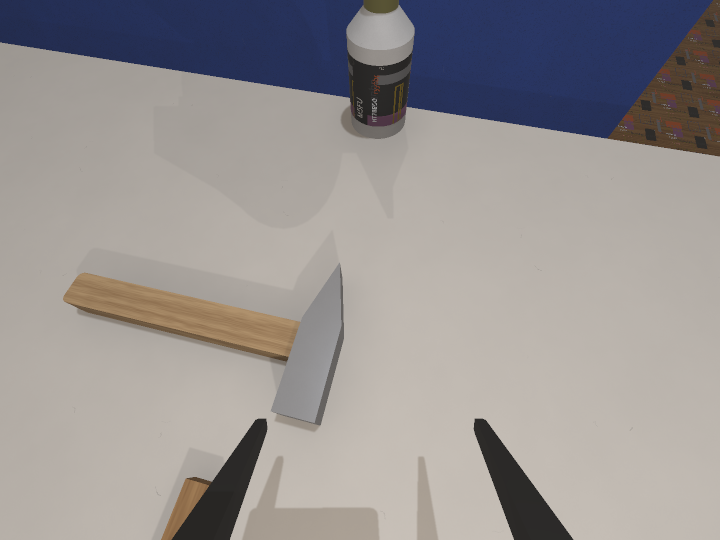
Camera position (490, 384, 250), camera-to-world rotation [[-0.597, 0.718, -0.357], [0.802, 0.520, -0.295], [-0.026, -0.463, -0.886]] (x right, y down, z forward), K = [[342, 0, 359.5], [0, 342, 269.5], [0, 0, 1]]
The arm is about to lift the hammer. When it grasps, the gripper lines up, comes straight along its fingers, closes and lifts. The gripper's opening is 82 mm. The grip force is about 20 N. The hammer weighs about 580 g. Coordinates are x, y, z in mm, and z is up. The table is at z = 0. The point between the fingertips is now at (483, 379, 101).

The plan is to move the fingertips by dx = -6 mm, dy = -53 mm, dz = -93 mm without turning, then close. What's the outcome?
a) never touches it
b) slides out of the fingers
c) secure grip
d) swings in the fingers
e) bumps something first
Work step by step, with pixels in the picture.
Open fingertips: (254, 374) and (372, 374)
Their height above the table: 8 mm
Way in: clear.
The fingers overlap it by 31 mm from their tips.
Width at the pads: 33 mm
Once gripped, the pads press on it head-on.
Weight: about 580 g
Center of mass: (302, 348)
The pads can hold that.
Answer: c

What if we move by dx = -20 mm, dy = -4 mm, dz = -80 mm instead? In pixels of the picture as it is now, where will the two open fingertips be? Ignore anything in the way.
(317, 399) and (448, 399)

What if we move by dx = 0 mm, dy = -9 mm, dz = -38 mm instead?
(273, 416) and (436, 416)

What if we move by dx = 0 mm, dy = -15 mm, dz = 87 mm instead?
(85, 341) and (530, 339)

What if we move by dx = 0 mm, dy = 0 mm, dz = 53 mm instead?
(212, 410) and (530, 410)

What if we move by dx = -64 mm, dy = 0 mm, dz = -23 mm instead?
(363, 319) and (520, 318)

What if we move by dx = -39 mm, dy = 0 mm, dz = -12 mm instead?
(331, 351) and (507, 351)
